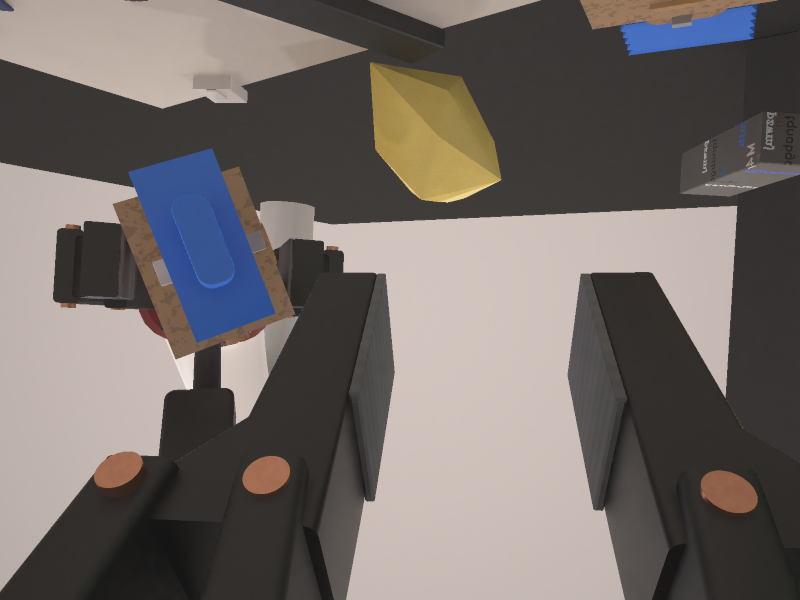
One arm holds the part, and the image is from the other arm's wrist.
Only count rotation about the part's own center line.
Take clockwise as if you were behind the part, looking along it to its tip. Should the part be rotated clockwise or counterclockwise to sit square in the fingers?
counterclockwise
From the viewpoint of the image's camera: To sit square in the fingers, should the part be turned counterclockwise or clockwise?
clockwise
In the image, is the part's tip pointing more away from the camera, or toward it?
toward
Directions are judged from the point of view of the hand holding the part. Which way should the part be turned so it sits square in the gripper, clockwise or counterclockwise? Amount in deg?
counterclockwise, 24 deg
